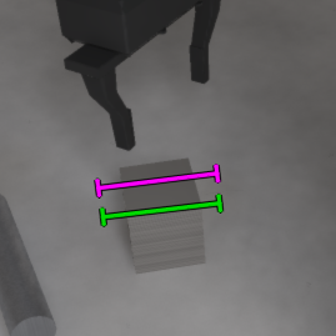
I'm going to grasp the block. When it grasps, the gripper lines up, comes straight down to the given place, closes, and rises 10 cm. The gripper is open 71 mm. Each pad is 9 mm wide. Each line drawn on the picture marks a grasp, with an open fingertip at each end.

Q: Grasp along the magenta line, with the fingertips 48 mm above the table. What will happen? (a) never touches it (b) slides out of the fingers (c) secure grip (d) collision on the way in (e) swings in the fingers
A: a
